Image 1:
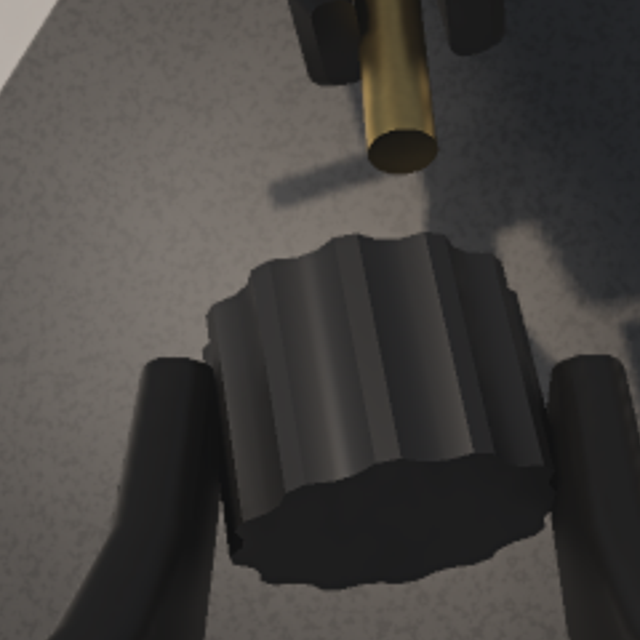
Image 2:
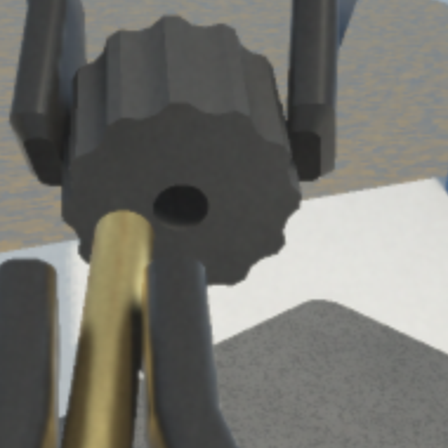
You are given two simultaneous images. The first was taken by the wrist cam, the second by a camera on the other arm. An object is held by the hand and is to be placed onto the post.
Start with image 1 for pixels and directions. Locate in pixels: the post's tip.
[402, 152]

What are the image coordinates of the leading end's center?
[360, 326]

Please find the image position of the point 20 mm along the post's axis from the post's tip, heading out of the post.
[425, 371]

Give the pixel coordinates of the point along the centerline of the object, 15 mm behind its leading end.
[392, 494]

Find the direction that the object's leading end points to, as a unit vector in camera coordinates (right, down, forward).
[-0.18, -0.90, 0.39]

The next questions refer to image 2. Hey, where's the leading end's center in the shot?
[180, 207]

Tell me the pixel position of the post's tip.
[124, 234]

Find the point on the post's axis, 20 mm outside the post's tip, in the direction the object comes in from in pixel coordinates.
[139, 119]

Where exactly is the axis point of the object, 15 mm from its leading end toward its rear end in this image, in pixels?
[174, 130]

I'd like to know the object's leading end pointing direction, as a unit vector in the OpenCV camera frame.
[0.00, 0.72, -0.70]

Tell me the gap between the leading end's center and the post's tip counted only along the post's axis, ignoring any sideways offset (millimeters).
12.1 mm

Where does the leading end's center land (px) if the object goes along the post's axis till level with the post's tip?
[175, 282]

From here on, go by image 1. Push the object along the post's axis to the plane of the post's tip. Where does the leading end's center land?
[350, 202]

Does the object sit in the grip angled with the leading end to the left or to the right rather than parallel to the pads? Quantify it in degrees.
left, 9°

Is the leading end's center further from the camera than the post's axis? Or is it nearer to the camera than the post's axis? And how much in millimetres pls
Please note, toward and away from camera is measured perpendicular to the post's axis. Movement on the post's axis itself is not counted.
further, 6.0 mm

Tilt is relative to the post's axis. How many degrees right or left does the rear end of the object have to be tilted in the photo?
5° left.

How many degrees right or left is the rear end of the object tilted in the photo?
5° right.
